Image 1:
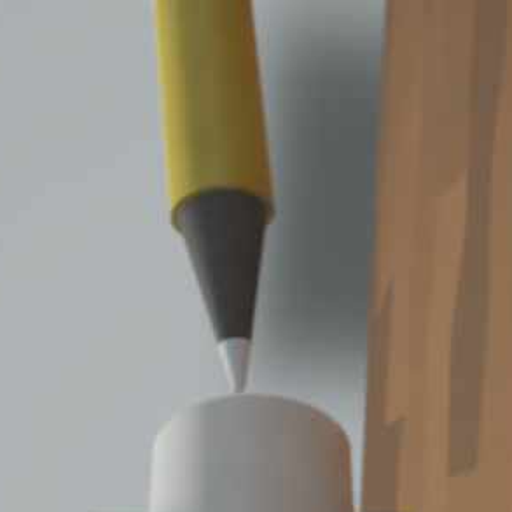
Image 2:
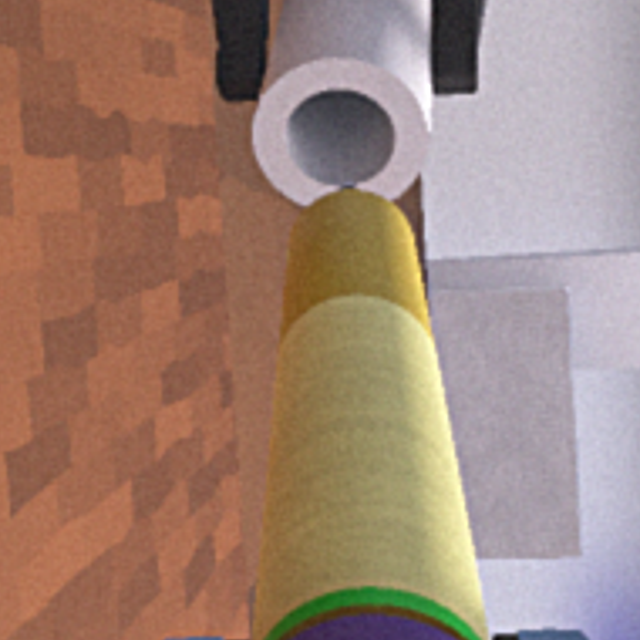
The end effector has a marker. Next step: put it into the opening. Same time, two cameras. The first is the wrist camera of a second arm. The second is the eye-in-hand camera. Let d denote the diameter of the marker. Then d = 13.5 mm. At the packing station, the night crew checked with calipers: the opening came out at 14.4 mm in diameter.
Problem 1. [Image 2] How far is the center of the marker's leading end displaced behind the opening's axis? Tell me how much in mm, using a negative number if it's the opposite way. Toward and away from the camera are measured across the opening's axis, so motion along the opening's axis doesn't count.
0.9
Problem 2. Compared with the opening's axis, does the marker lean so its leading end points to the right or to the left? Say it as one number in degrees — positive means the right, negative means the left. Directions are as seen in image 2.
-3
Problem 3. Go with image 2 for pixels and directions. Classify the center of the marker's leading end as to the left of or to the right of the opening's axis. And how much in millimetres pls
1.8 mm right
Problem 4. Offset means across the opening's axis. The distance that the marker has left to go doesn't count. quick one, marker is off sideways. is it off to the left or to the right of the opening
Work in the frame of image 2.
to the right
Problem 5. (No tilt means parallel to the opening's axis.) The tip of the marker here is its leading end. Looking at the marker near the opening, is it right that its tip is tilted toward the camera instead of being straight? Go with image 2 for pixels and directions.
No
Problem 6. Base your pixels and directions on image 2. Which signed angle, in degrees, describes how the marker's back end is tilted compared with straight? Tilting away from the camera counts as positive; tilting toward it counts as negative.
-16°
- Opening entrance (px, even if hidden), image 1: (252, 455)
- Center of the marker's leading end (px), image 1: (239, 390)
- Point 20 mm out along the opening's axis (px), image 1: (252, 325)
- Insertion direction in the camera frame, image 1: [0.00, 0.86, -0.52]
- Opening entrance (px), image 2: (340, 138)
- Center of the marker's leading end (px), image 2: (347, 188)
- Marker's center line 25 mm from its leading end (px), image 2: (350, 251)
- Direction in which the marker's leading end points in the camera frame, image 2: [0.08, -0.35, 0.93]
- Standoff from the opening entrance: 10.5 mm
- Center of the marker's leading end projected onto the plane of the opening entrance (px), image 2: (353, 146)
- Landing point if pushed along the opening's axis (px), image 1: (238, 462)
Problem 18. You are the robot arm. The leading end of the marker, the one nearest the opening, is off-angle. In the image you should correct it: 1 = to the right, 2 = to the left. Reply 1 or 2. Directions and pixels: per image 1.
2
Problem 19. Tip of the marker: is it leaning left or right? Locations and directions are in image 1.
Right.
